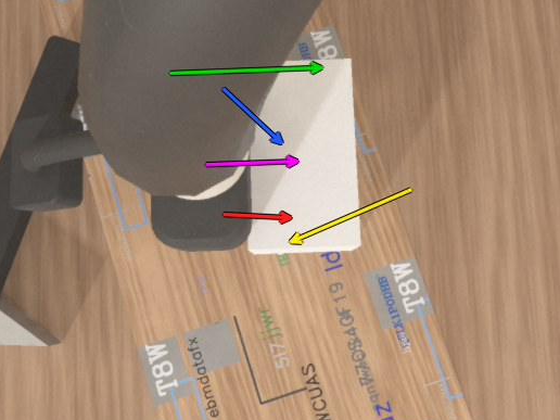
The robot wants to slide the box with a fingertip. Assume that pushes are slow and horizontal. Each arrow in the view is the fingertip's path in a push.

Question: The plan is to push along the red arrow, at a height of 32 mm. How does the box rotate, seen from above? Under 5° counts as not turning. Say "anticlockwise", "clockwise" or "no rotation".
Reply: anticlockwise
